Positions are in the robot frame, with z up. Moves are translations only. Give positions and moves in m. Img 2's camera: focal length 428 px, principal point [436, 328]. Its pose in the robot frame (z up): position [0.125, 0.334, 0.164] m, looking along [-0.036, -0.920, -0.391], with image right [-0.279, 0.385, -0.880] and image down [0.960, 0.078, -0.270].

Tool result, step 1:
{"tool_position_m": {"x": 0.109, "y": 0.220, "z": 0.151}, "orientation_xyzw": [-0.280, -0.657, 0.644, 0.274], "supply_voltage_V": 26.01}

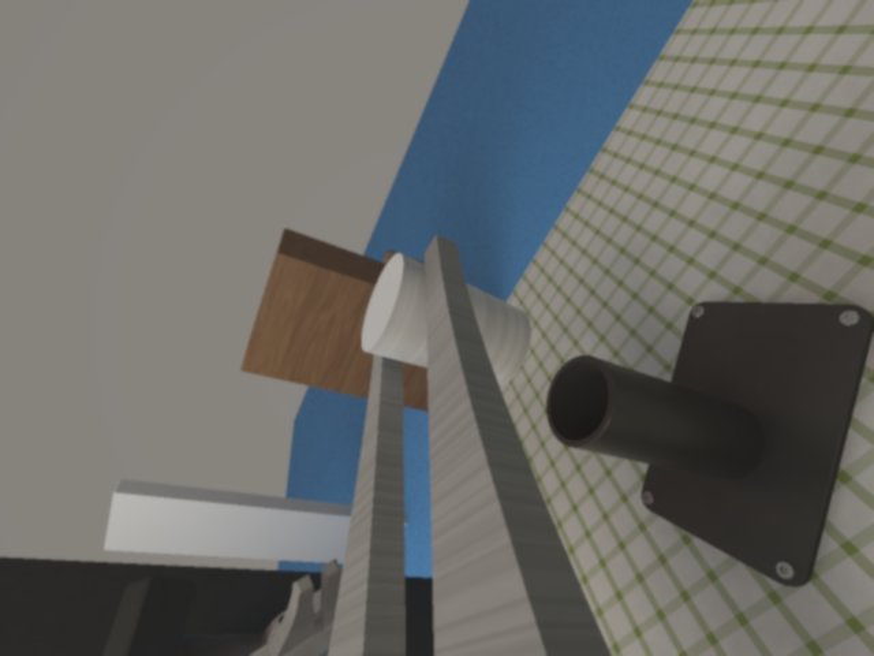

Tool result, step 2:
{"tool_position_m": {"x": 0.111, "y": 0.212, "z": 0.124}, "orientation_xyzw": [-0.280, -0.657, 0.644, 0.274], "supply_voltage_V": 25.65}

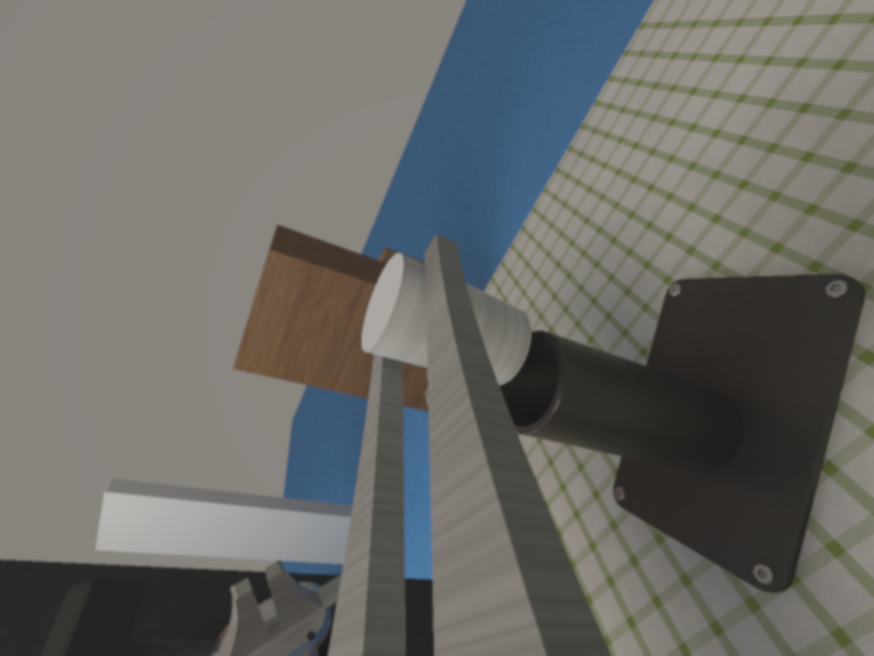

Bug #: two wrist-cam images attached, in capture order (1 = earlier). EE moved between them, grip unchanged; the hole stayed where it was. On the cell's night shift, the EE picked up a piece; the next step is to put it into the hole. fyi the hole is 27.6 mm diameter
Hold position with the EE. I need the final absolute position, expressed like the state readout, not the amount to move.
{"x": 0.111, "y": 0.212, "z": 0.124}
